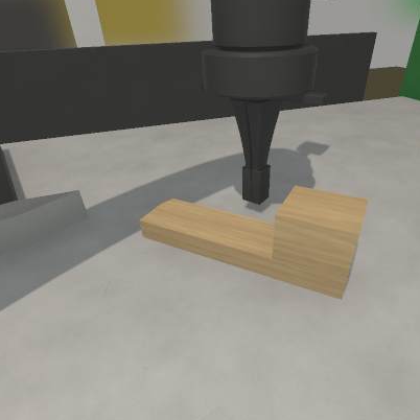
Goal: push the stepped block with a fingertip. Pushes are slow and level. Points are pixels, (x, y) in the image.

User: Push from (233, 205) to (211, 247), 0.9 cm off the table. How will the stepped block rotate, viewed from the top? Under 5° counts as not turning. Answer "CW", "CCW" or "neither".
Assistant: CCW
